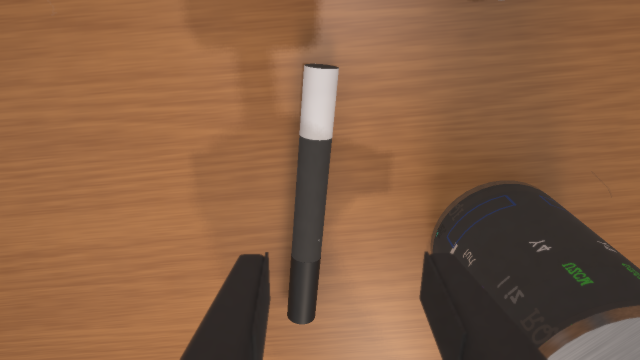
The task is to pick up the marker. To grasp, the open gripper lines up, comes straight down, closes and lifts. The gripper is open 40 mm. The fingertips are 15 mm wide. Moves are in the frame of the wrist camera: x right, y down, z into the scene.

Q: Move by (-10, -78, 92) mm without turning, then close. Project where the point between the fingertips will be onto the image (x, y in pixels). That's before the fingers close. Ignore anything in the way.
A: (312, 67)

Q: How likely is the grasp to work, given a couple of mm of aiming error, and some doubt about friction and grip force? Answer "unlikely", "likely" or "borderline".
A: likely
